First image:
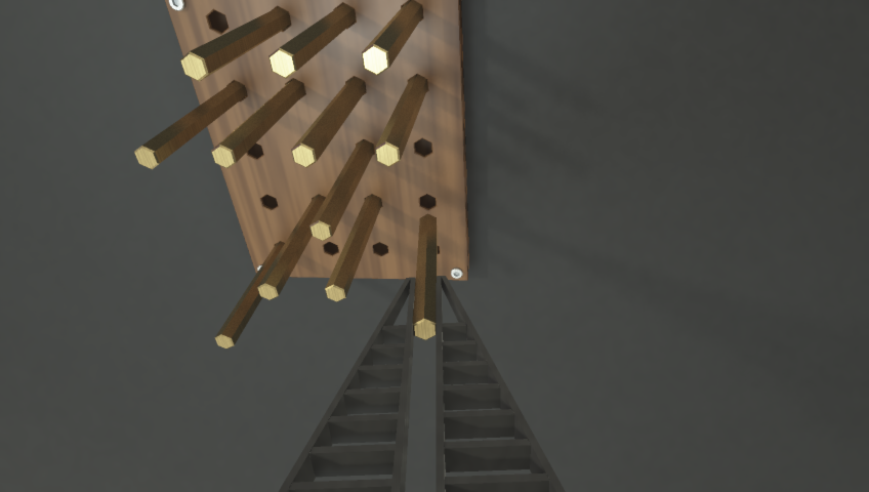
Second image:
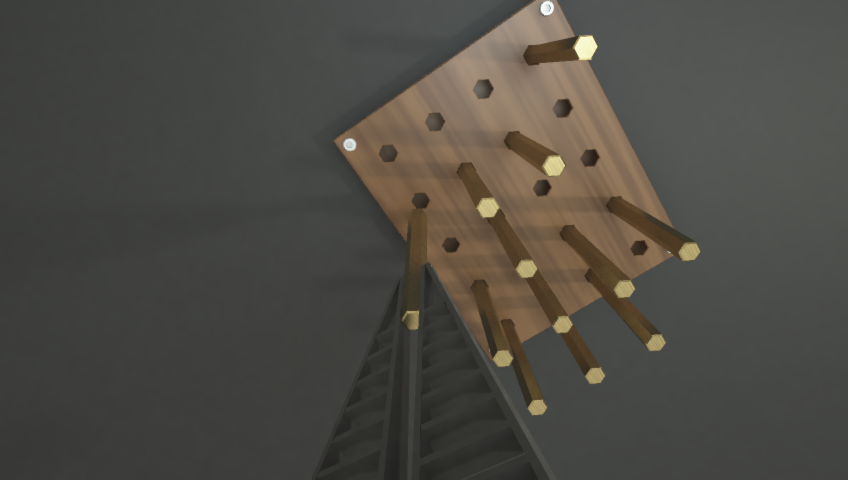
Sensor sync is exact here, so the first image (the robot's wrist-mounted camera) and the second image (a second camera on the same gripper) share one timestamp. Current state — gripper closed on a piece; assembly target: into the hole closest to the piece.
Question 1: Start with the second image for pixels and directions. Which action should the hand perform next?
Tilt the piece's tail end 9 degrees toward the top of the picture, pivoting on its tip. Shift the piece 1.7 mm to the right and 1.9 mm toward the top of the picture. Then slide it straight in.
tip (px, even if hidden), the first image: (428, 221)
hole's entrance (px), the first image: (427, 202)
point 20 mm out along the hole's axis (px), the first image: (421, 226)
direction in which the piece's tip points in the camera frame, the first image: [0.00, -0.47, 0.88]
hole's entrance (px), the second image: (420, 201)
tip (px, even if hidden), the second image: (417, 215)
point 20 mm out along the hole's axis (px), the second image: (421, 212)
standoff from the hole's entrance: 17.4 mm
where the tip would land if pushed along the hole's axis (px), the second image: (417, 205)
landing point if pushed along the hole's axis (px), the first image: (433, 201)
